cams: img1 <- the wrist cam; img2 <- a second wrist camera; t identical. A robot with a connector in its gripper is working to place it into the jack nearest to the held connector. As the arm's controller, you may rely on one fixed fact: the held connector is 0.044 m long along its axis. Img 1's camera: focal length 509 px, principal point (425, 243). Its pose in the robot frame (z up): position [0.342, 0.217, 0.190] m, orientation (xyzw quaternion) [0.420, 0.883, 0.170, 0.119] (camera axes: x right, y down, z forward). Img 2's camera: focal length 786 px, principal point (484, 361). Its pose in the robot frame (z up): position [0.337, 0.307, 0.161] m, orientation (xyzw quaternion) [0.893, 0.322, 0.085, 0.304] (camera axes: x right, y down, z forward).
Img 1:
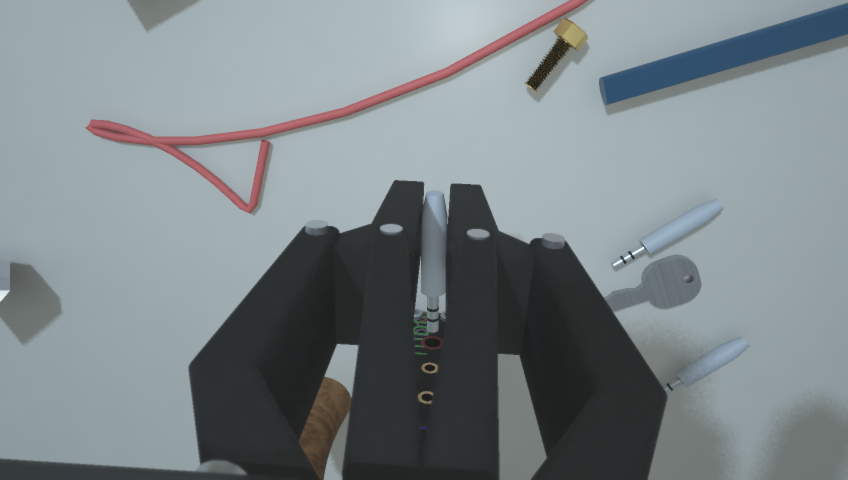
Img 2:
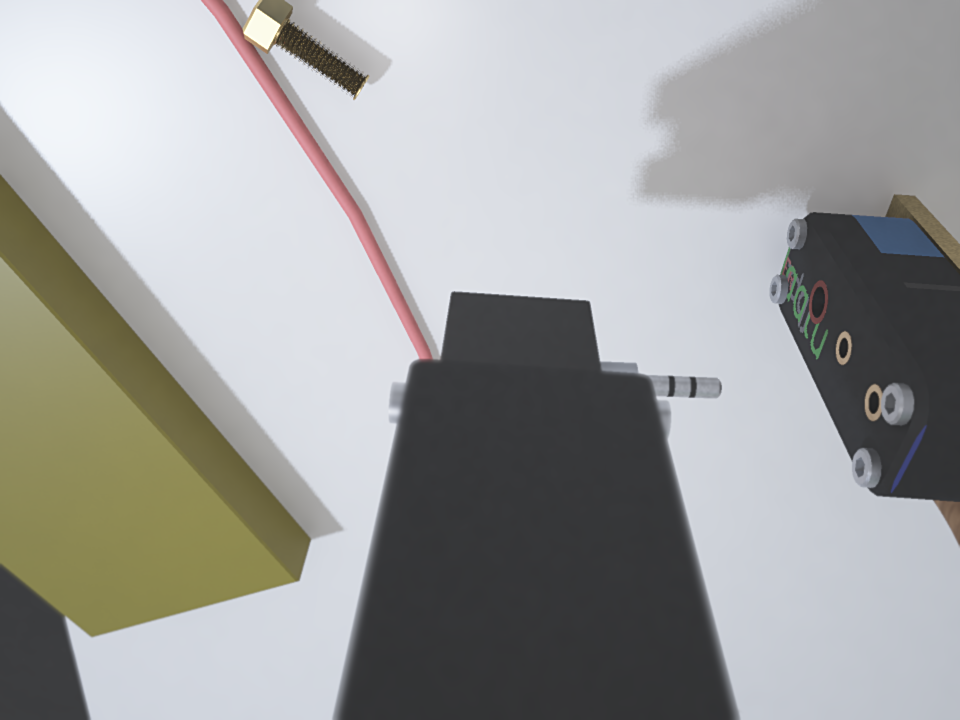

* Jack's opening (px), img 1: (427, 397)
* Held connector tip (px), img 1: (432, 330)
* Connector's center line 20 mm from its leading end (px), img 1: (433, 272)
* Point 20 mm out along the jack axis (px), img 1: (430, 346)
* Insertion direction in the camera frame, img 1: [-0.05, 0.91, 0.40]
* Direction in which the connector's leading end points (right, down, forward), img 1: [-0.01, 0.92, 0.40]
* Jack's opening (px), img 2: (873, 402)
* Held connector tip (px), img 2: (719, 388)
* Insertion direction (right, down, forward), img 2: [1.00, 0.07, 0.00]
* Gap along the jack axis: 26 mm
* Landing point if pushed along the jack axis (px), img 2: (874, 399)
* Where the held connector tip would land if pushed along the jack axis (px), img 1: (428, 396)
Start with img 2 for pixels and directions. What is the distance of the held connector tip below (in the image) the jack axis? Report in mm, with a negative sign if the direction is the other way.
-1
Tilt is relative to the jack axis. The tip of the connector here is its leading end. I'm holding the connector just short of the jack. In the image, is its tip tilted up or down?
Up
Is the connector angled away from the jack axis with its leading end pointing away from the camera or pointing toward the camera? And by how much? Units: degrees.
1° toward
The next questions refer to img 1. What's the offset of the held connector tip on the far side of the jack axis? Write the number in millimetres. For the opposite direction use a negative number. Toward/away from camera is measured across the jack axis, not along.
0
